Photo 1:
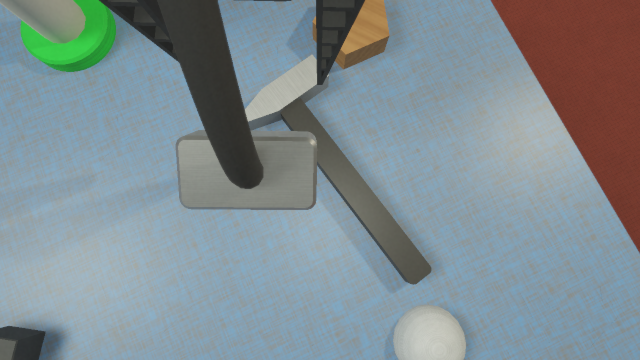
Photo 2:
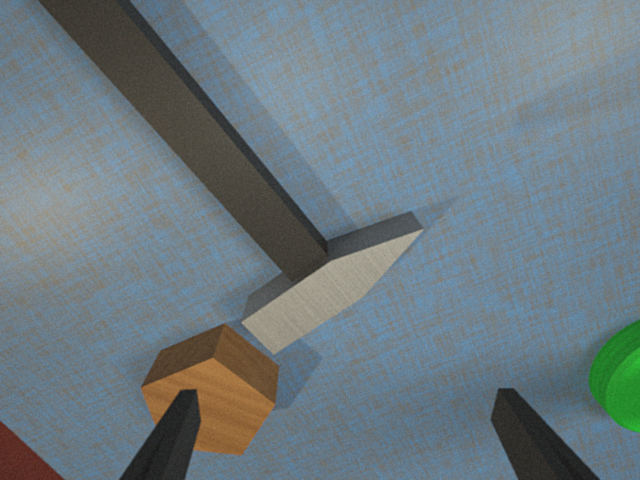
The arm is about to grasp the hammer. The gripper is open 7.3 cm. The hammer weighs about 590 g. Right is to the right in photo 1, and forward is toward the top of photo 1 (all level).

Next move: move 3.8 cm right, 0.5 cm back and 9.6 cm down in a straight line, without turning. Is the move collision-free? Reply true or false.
true
